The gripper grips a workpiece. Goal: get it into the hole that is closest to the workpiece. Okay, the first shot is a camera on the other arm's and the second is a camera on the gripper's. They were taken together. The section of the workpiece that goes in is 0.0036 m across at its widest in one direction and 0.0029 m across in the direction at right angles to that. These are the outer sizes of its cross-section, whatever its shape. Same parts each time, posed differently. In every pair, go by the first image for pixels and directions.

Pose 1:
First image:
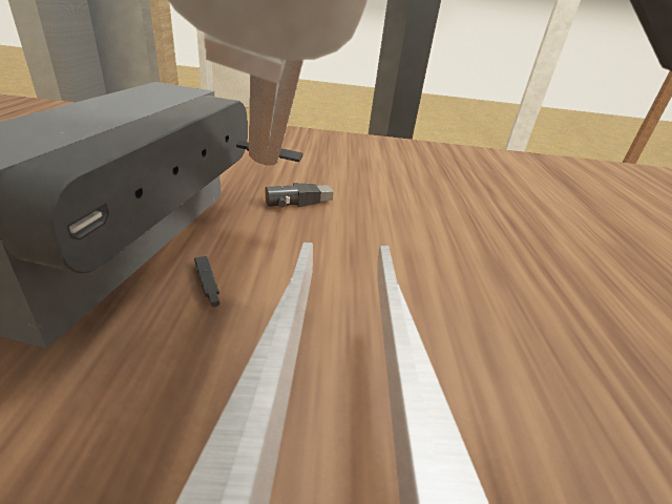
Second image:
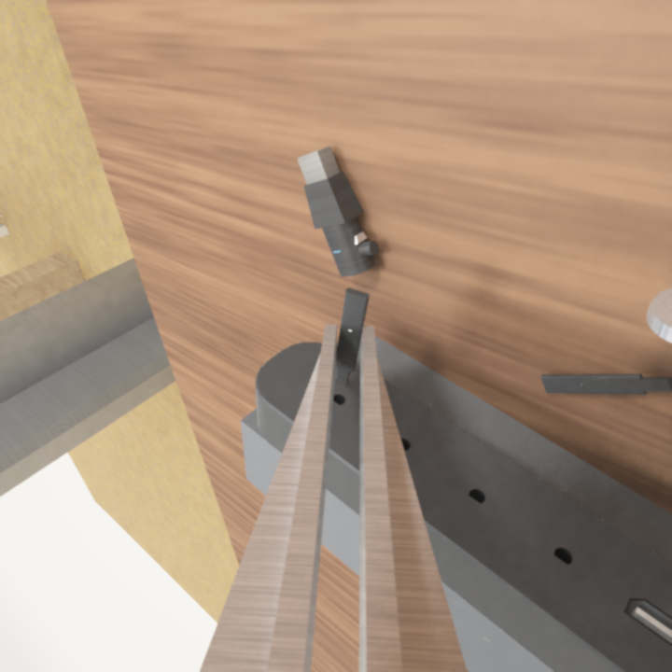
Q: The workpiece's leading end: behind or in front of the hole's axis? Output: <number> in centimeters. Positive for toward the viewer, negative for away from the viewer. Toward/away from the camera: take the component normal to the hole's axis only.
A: -0.15
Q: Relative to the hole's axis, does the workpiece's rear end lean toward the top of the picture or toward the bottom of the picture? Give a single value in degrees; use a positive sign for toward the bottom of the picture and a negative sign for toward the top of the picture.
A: 2.1

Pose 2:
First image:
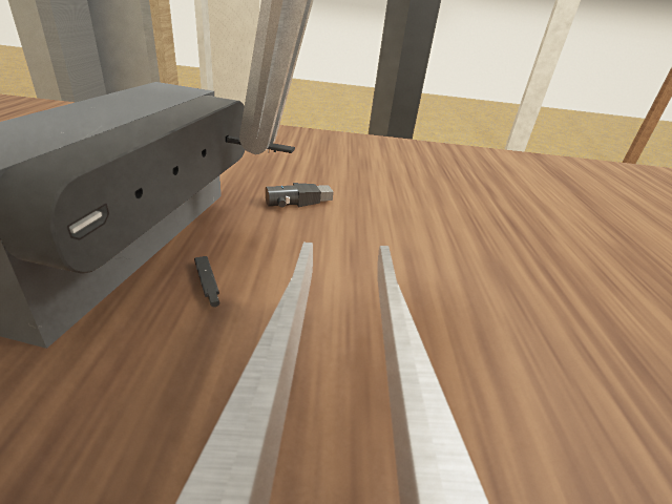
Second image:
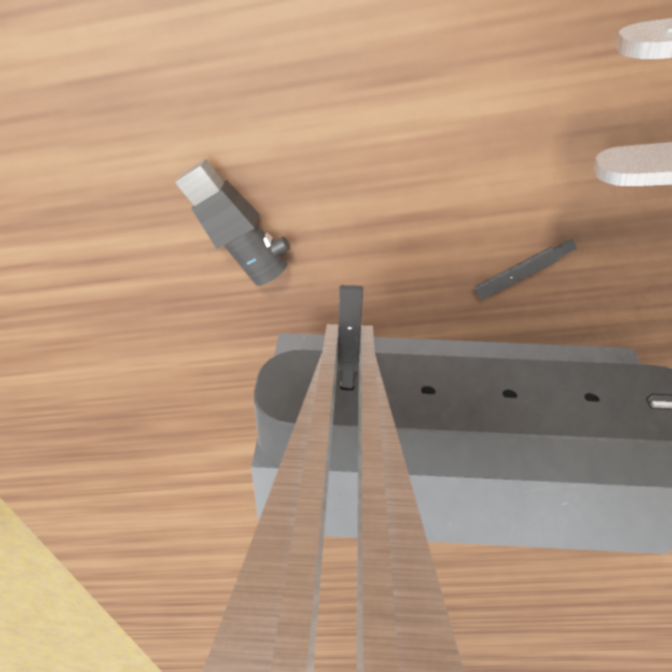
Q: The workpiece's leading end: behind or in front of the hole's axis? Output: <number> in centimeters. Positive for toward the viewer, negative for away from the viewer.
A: 0.00
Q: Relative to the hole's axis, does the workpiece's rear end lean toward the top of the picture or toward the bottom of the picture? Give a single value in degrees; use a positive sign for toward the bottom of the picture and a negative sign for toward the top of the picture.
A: 0.2

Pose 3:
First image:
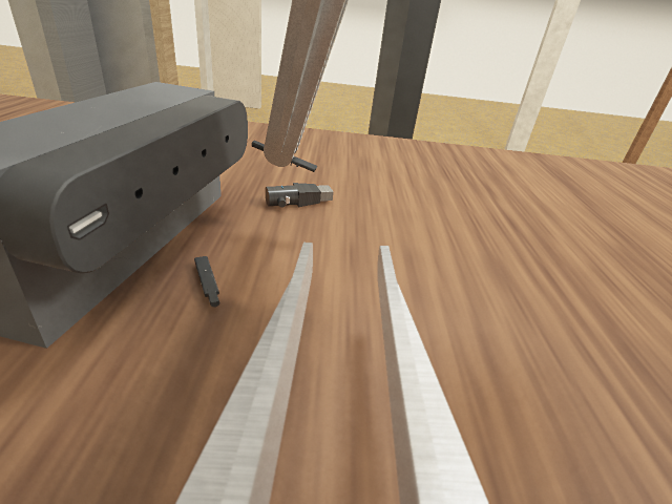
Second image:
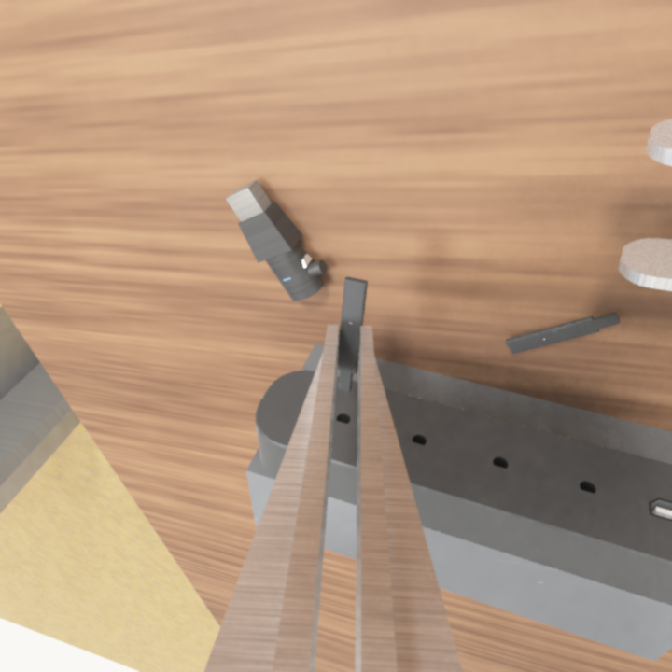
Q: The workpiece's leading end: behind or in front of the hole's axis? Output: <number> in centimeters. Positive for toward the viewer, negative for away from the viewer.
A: 0.01
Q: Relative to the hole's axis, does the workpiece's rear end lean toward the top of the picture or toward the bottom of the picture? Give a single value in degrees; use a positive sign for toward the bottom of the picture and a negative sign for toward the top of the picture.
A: 12.5

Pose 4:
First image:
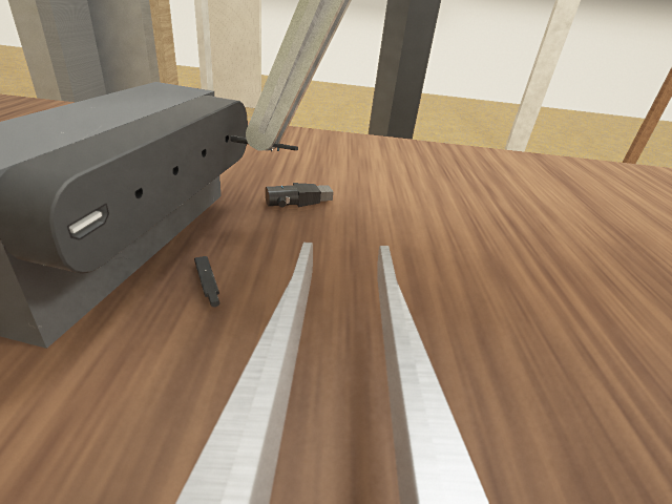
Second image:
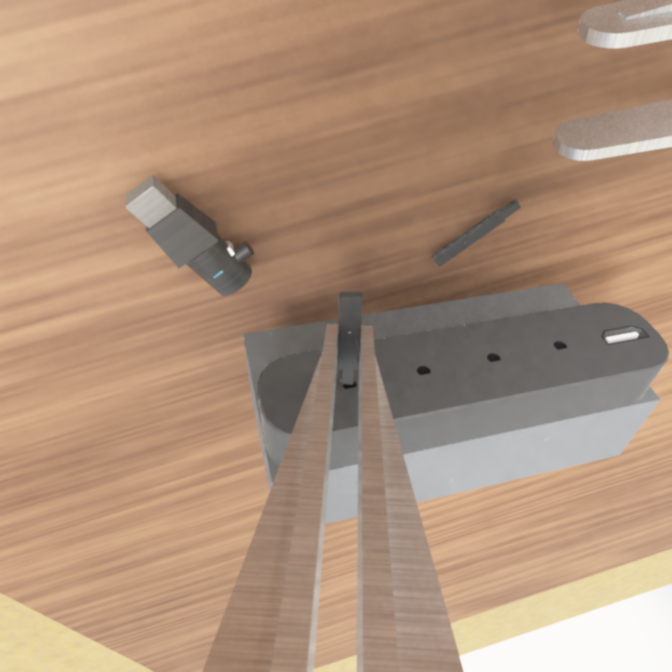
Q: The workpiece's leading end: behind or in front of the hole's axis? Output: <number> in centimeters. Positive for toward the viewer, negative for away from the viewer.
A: -0.07
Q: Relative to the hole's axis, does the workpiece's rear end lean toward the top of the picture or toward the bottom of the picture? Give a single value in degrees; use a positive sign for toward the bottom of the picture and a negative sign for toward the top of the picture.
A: -0.3

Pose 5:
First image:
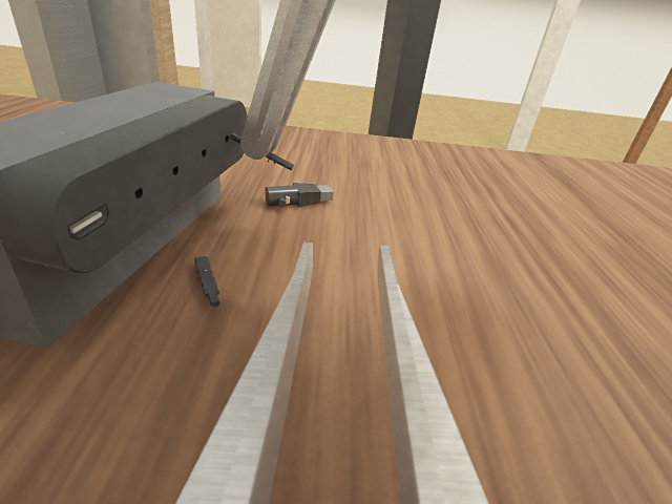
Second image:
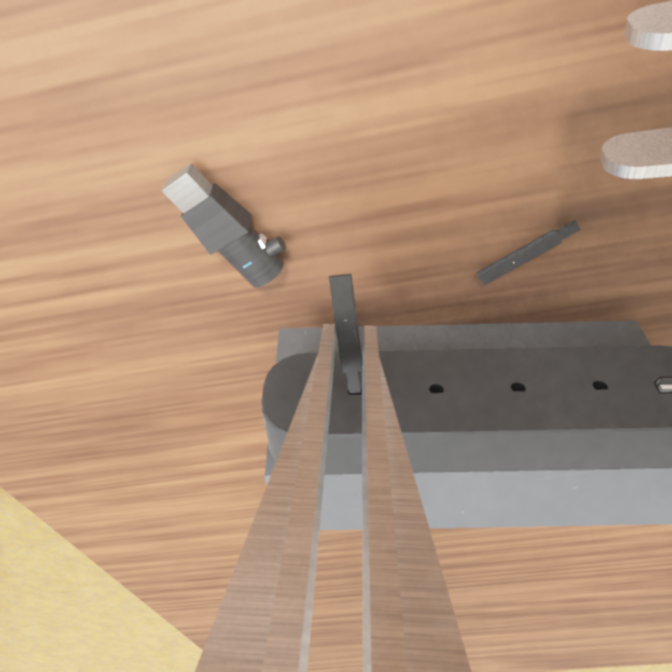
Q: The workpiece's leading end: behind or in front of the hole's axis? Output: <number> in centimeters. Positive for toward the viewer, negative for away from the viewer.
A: 0.07
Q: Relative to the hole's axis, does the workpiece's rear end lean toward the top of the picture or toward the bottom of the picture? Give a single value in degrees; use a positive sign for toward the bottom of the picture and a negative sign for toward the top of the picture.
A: 18.7

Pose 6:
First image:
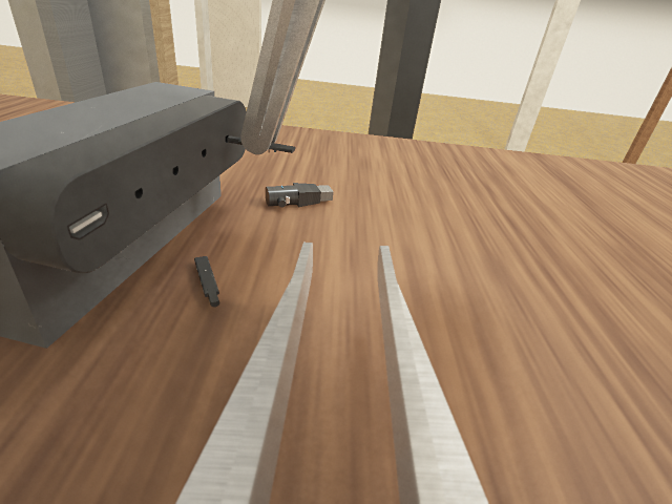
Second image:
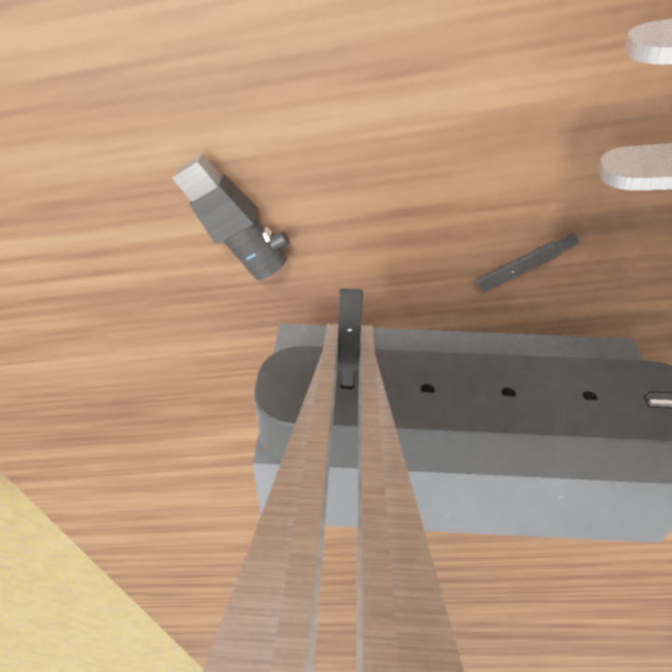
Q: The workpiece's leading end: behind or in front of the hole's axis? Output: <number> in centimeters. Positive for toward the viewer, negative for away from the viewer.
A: 0.00
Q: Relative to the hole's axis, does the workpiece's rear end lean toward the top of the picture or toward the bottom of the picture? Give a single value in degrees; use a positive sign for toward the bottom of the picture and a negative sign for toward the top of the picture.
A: 0.0
